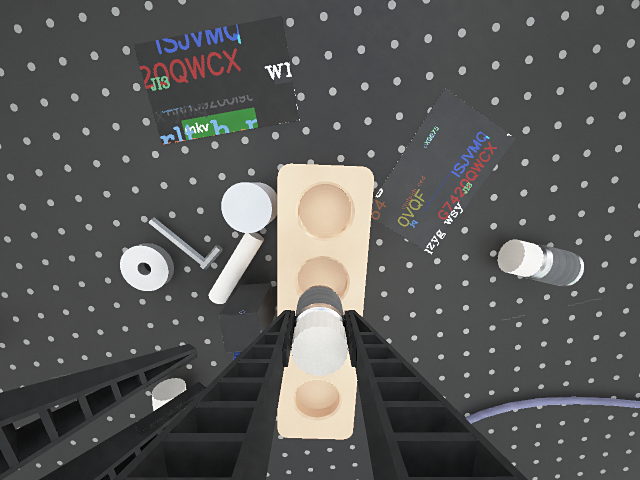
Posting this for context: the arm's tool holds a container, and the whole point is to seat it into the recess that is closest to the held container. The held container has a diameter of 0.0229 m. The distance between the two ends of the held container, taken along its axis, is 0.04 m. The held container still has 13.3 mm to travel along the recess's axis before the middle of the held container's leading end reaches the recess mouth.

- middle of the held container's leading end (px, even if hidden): (319, 304)
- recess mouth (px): (322, 282)
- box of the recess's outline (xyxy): [296, 258, 347, 306]
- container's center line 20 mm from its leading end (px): (319, 324)
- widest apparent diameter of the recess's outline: 51 px
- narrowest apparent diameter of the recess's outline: 48 px
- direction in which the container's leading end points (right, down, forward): [0.00, -0.24, 0.97]
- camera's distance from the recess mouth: 15.1 cm
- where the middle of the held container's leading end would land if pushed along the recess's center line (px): (319, 293)
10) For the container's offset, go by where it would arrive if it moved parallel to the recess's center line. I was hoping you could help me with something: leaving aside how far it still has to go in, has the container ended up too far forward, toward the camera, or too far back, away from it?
back
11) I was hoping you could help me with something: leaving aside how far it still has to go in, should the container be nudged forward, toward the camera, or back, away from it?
forward
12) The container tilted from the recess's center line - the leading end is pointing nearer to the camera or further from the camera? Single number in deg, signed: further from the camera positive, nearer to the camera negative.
-0.3
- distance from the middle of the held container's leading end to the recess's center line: 6.8 mm
